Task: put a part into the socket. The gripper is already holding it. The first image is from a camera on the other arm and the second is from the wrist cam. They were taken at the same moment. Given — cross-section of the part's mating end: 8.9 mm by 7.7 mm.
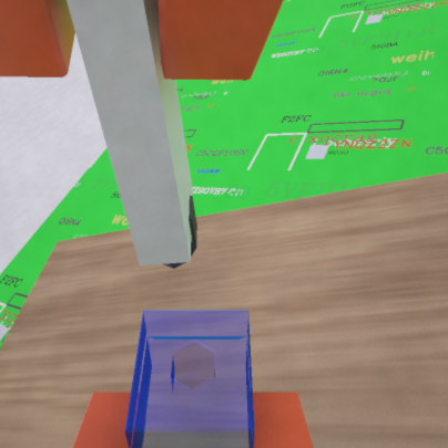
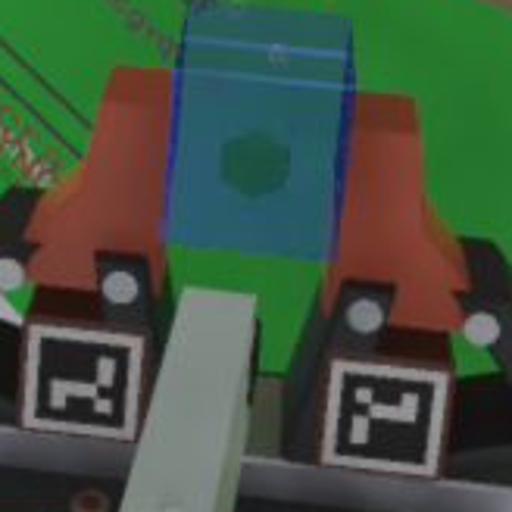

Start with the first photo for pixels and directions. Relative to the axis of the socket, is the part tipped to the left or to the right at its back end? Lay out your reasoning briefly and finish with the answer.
Tip at [174, 256]
30 mm back along its center line: [139, 86]
If it were straight, that would be at [160, 85]
The difference has a component of 20.4 px to the left
At about 8.67 px/mm, that's 20.4 / 8.67 = 2.4 mm
Its back end leans asin(2.4 / 30) = 5° that way, so its tip points to the right
So: left
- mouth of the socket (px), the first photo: [193, 363]
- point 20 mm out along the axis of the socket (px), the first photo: [188, 298]
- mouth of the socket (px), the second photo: [255, 166]
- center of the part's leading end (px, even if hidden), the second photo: [226, 313]
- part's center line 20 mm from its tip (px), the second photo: [194, 455]
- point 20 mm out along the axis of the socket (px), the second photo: [248, 260]
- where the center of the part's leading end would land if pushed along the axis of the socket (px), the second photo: [241, 163]
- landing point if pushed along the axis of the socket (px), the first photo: [183, 362]
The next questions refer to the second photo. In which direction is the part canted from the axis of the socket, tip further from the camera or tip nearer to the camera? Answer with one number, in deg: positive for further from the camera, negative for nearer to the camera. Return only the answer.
-1
